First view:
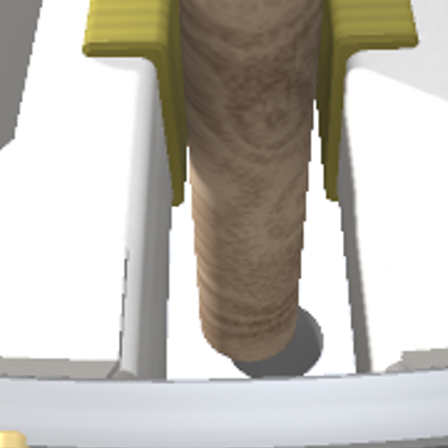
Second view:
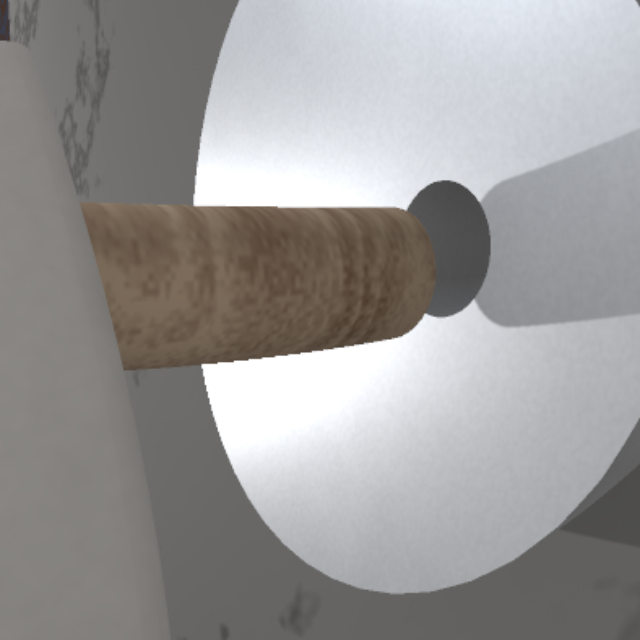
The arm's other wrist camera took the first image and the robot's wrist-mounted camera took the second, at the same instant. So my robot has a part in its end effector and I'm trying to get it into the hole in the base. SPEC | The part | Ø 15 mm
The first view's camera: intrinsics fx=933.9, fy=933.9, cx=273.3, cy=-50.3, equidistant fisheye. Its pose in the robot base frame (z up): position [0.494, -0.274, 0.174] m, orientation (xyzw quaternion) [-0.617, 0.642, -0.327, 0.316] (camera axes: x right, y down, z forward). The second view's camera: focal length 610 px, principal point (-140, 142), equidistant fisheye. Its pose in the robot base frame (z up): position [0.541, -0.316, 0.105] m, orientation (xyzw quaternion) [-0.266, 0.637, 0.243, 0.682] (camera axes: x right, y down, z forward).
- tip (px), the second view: (388, 273)
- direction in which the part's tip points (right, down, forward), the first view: [-0.02, 0.79, 0.61]
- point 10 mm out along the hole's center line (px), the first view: (274, 308)
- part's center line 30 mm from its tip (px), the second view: (183, 285)
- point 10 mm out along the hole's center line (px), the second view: (390, 251)
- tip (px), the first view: (248, 319)
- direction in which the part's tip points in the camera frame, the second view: [1.00, 0.05, -0.01]
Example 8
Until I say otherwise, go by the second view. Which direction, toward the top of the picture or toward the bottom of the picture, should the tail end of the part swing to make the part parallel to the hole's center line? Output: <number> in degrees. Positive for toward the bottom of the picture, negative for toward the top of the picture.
-1
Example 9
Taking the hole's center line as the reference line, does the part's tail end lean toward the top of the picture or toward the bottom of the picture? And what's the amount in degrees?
down, 1°
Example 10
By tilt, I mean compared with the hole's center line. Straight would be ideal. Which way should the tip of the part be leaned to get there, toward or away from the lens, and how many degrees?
Toward the lens, 2°
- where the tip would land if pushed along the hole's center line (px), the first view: (249, 340)
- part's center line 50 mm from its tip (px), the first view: (249, 103)
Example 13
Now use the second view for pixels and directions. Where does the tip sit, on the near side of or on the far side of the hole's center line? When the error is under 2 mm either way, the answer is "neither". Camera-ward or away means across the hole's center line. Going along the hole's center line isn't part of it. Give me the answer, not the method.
far side
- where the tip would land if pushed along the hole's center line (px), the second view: (422, 270)
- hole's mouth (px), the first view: (274, 340)
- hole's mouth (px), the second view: (441, 249)
